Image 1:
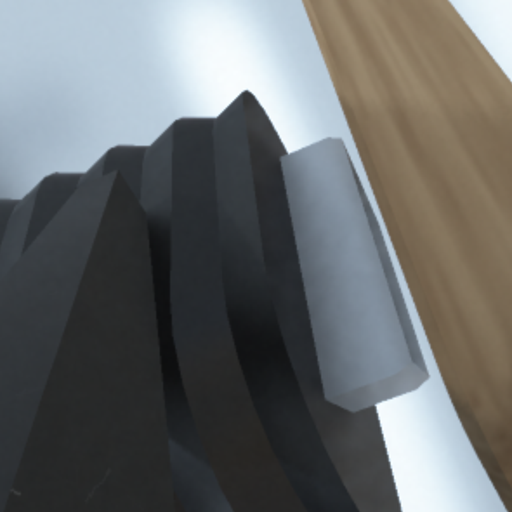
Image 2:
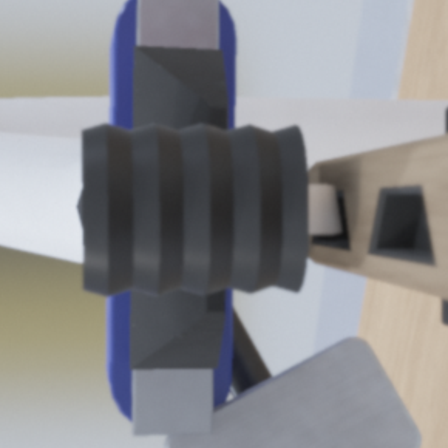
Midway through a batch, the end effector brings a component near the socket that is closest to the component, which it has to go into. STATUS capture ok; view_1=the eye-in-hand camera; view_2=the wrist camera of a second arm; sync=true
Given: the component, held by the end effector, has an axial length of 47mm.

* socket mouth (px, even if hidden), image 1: [407, 256]
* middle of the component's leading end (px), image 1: [386, 261]
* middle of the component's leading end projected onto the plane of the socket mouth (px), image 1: [407, 252]
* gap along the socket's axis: 2.3 mm
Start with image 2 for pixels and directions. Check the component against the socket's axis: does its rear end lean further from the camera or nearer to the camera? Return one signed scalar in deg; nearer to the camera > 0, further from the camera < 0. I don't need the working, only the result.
1
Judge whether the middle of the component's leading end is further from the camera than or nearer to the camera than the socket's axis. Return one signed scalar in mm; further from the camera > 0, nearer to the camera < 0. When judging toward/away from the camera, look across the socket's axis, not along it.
-3.1
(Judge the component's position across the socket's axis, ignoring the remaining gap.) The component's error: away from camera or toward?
Toward the camera.
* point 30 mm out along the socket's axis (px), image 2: [180, 216]
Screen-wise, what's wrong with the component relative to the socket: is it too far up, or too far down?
It's too far up on the screen.
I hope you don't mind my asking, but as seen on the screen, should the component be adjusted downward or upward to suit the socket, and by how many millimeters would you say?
Downward, 2.1 mm
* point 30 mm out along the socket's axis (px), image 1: [133, 372]
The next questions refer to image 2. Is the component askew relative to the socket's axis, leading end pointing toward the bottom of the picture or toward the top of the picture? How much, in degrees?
1° up
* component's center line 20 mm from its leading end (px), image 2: [221, 209]
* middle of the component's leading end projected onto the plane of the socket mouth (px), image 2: [333, 208]
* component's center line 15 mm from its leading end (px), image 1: [250, 313]
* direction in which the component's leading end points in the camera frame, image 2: [0.98, -0.01, 0.20]
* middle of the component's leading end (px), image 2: [321, 208]
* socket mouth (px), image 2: [329, 219]
